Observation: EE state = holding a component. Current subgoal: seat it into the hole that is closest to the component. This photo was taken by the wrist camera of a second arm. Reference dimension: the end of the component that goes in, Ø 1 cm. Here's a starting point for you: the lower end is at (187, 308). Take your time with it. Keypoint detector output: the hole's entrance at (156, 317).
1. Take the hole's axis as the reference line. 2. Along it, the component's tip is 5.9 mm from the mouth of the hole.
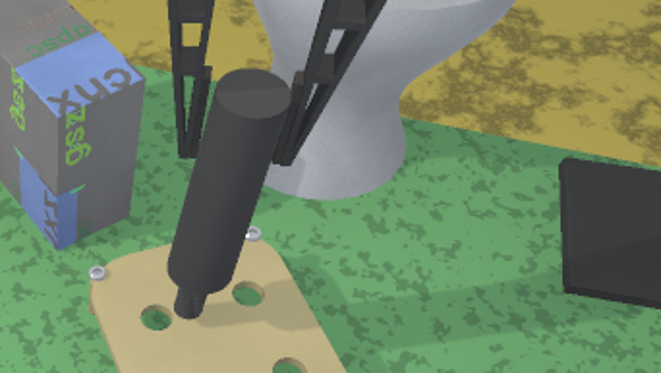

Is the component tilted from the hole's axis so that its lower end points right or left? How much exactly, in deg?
Left, 2 degrees

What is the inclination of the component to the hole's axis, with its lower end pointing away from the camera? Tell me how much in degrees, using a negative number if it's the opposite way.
-1

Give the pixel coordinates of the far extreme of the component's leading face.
(190, 298)

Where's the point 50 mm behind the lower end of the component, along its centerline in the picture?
(221, 197)

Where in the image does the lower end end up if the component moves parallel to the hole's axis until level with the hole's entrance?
(185, 319)
